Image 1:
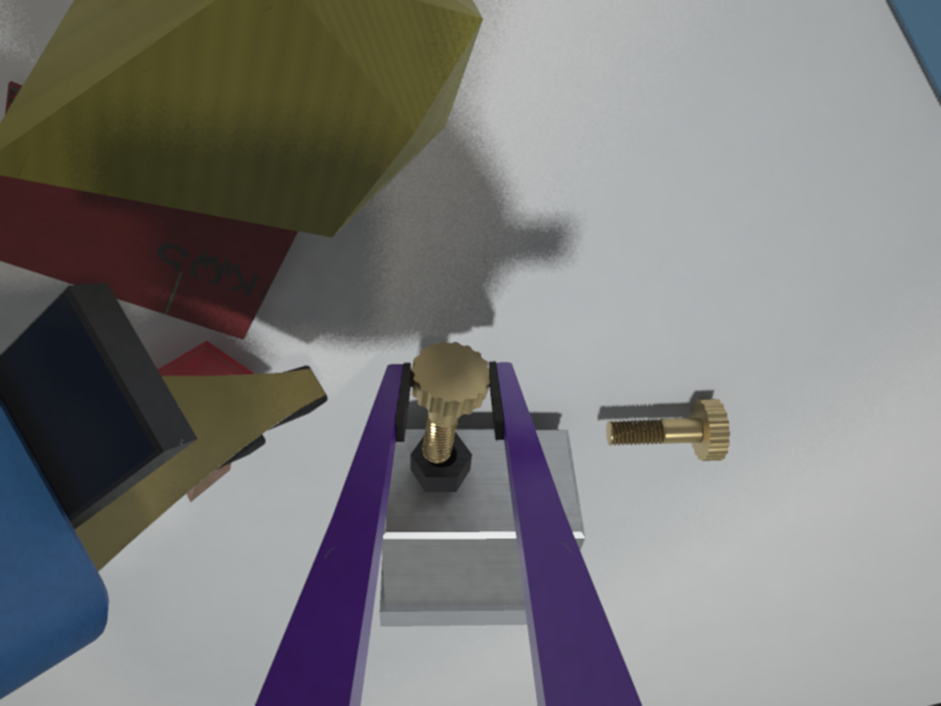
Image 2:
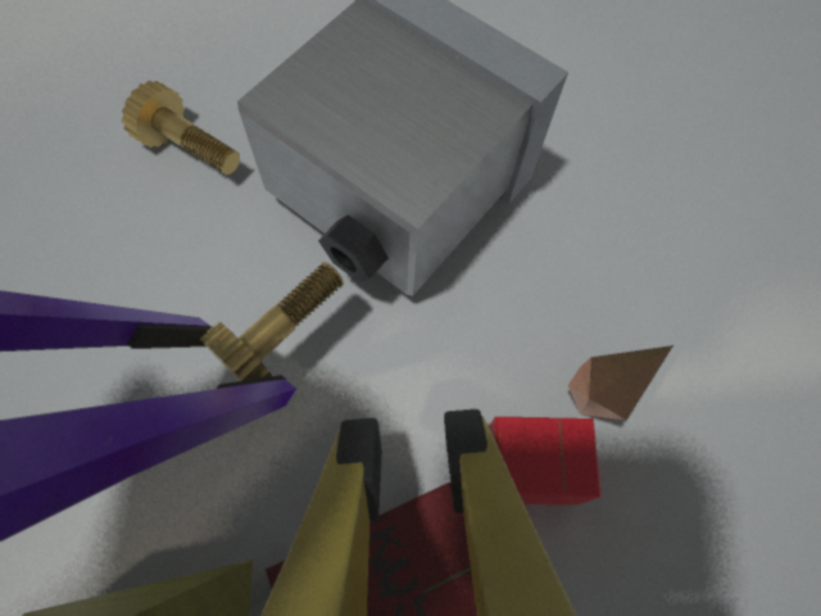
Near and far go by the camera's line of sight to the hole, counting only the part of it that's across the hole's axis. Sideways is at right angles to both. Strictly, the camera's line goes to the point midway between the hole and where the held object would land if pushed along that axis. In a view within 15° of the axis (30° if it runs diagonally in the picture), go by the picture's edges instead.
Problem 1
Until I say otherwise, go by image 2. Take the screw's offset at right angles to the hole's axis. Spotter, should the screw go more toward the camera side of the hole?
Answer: No
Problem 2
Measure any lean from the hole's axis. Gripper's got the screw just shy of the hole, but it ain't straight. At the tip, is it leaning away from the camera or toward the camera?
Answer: Toward
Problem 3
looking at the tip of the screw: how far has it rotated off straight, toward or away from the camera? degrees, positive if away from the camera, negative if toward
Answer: -2°
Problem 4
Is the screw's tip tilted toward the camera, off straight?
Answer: Yes.
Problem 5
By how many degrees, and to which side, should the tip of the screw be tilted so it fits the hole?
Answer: 4° to the left
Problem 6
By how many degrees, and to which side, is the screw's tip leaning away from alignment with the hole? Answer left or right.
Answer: 4 degrees, right
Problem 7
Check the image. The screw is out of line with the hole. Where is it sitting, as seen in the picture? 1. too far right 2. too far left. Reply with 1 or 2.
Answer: 1
